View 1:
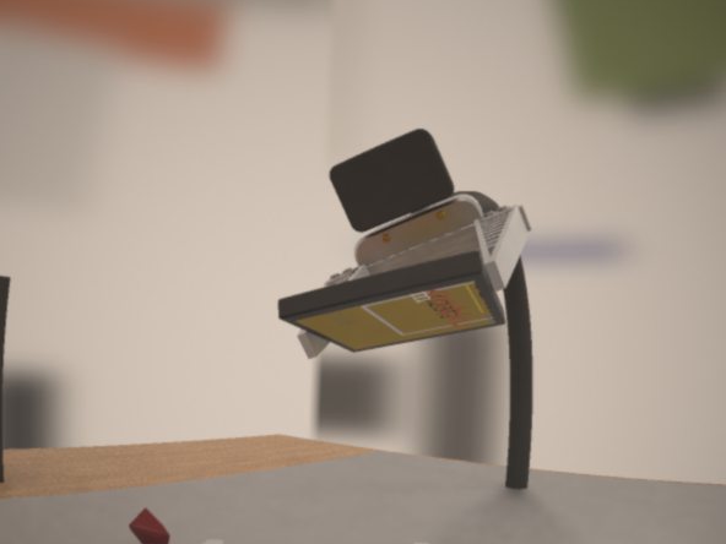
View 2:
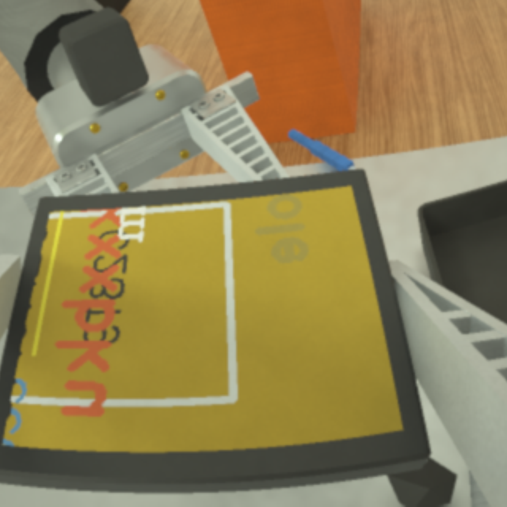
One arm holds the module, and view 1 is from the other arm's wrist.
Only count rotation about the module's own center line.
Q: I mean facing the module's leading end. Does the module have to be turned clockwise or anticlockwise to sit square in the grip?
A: Anticlockwise

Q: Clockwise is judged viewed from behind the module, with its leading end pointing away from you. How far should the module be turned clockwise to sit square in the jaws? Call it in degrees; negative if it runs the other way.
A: 8

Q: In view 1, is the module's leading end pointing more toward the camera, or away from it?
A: Toward
